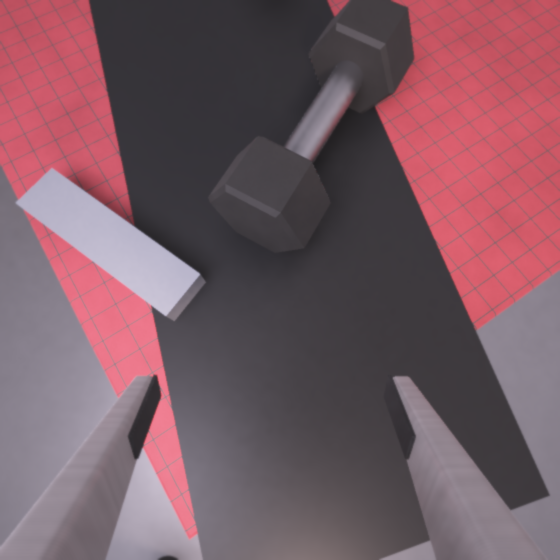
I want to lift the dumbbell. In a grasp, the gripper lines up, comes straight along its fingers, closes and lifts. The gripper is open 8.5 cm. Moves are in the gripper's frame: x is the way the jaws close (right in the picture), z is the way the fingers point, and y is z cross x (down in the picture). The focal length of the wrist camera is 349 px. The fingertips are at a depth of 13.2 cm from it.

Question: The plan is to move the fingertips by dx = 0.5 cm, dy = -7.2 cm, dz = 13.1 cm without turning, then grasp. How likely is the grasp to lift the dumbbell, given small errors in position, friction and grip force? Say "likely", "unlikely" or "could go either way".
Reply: unlikely
